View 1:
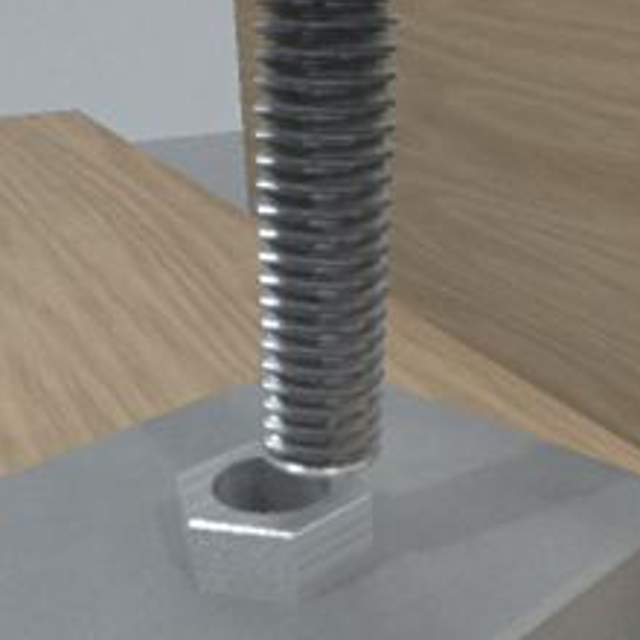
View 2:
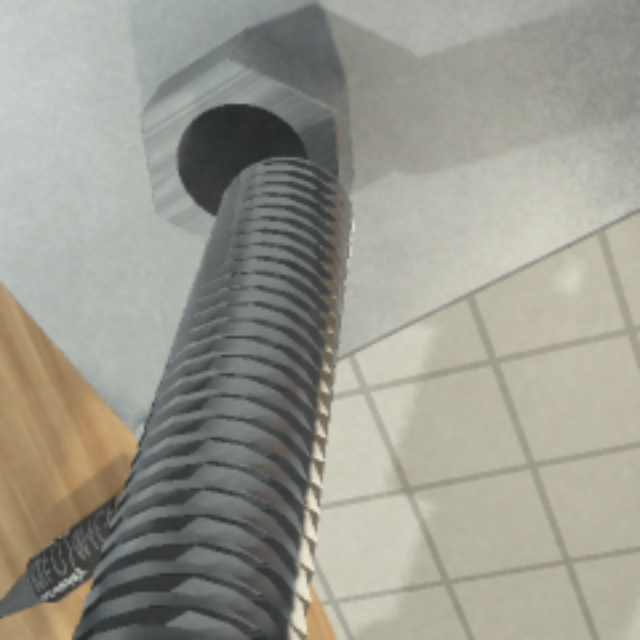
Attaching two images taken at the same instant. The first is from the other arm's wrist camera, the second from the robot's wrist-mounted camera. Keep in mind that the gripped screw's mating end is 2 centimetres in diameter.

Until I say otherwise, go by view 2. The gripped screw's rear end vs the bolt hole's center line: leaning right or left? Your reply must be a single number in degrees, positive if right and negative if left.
3

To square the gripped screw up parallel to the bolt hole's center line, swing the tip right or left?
right

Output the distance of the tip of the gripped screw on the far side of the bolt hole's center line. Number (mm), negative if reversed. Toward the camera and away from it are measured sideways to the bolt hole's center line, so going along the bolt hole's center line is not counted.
1

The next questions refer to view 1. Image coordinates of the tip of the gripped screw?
(320, 452)

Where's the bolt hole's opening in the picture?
(271, 483)

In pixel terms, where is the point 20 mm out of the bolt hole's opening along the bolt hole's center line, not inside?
(263, 373)

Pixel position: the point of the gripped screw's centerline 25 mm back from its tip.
(322, 304)

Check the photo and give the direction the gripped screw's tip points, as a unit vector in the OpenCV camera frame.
[-0.03, 0.86, 0.52]

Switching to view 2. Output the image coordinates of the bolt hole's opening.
(242, 165)

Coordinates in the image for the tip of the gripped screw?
(287, 213)

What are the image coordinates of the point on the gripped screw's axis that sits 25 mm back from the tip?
(266, 308)

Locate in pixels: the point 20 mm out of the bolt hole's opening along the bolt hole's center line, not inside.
(214, 229)

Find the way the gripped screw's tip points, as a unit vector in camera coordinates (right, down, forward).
[0.08, -0.44, 0.89]

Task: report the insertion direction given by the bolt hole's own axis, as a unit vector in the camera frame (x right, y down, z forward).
[0.13, -0.43, 0.89]

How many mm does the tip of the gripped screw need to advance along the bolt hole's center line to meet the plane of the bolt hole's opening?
7 mm

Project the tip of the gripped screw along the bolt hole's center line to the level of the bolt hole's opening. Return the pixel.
(295, 192)

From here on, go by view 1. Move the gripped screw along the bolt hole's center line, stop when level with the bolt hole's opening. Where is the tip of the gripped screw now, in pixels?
(322, 489)
